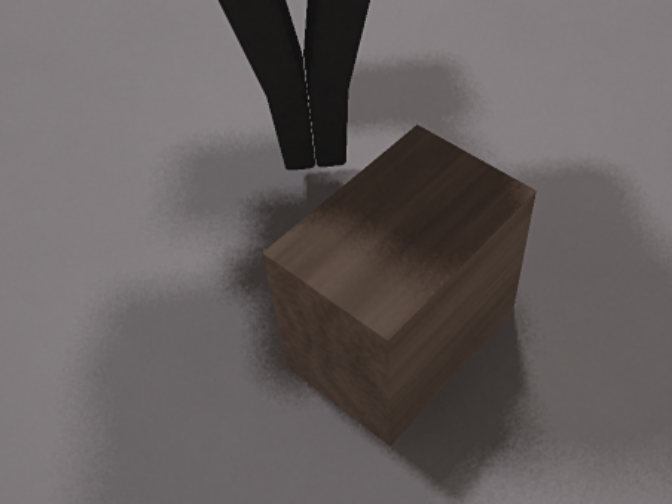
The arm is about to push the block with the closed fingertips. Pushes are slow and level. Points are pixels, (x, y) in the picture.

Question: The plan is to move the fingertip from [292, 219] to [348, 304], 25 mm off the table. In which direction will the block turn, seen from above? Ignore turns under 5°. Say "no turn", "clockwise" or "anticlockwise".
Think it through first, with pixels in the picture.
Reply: In the picture, it goes mostly down.
The center of mass is at [403, 284].
The push's line passes left of the center of mass.
Pushing down, left of the center of mass, turns it counterclockwise.
Answer: anticlockwise
